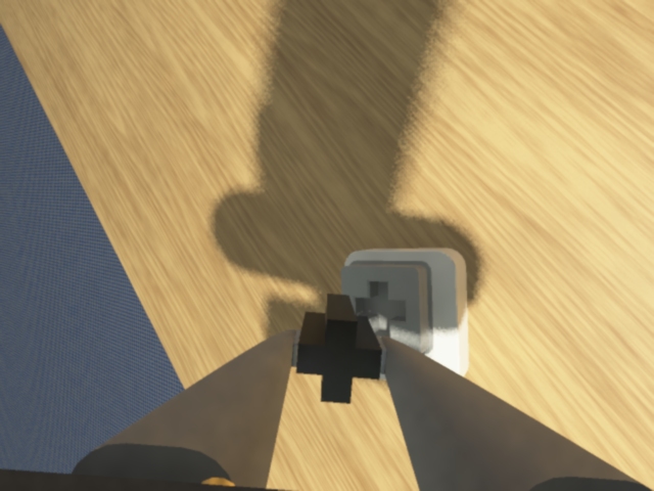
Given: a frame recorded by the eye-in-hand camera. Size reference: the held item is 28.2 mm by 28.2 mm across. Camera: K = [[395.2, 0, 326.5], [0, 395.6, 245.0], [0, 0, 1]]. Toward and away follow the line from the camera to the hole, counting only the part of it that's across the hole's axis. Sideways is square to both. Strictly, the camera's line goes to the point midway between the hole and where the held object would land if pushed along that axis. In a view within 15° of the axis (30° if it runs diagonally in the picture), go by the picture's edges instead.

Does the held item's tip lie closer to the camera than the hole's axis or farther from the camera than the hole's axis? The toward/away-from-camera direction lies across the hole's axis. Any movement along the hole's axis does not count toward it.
Farther

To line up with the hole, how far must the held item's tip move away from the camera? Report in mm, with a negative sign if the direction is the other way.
-6.1

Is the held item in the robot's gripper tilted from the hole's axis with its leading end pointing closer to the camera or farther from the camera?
Farther

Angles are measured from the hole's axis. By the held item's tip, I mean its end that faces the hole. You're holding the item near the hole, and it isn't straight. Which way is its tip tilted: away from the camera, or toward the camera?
away

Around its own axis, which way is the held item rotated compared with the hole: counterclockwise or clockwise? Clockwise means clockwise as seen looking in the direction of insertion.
Clockwise

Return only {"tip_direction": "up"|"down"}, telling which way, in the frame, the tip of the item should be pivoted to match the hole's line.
{"tip_direction": "down"}

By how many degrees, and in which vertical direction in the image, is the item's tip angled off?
14.3° up

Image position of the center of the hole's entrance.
(378, 309)

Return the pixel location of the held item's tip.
(335, 324)

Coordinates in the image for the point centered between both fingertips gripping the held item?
(337, 342)

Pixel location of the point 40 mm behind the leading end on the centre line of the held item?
(338, 354)

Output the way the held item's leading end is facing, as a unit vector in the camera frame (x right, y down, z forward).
[0.00, -0.06, 1.00]

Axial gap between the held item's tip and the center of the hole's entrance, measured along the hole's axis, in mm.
32.0 mm

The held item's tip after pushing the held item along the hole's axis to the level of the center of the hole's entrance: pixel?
(368, 311)
